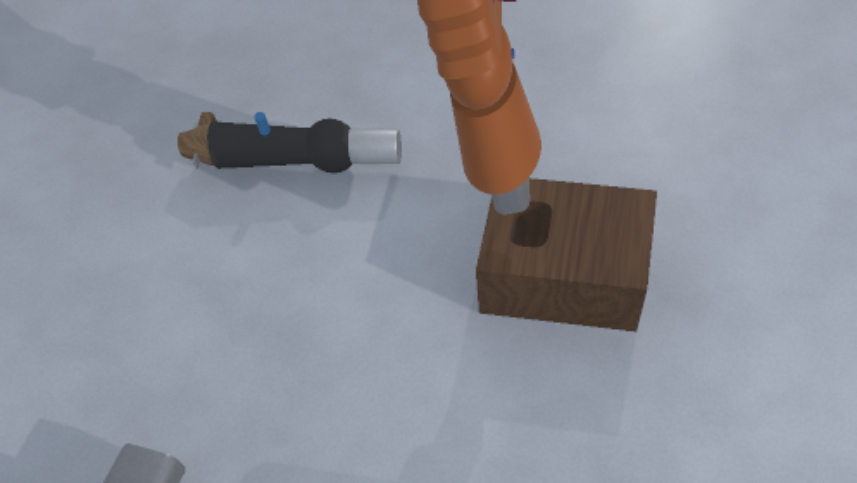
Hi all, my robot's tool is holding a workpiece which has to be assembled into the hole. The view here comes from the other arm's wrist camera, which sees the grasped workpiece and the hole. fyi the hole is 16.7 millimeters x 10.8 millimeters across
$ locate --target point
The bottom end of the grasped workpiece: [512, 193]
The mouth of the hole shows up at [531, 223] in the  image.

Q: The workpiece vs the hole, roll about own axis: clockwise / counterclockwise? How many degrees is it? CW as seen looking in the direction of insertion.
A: 9 degrees counterclockwise

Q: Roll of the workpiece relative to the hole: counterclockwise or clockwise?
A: counterclockwise

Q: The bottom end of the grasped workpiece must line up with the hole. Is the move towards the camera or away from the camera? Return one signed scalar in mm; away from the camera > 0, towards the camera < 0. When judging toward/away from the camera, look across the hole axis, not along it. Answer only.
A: -0.8

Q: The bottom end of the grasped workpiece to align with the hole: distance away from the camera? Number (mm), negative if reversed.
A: -0.8

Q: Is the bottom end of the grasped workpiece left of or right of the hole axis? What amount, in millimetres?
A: 5.2 mm left

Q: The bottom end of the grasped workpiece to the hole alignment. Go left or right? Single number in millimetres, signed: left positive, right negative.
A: -5.2

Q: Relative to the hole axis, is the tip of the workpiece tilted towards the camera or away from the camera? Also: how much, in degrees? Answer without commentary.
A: 2 degrees towards

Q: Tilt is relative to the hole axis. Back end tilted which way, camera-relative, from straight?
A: Away from the camera.

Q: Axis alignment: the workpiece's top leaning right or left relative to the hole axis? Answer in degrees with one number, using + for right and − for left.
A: -11

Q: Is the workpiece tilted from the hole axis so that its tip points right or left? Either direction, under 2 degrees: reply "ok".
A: right

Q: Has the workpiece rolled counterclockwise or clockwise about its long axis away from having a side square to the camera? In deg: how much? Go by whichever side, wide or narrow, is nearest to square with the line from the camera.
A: 11 degrees clockwise

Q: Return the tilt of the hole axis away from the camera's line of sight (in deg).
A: 42

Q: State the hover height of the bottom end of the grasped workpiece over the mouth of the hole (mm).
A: 11.0

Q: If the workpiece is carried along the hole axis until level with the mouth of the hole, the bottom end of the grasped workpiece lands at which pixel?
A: [513, 221]
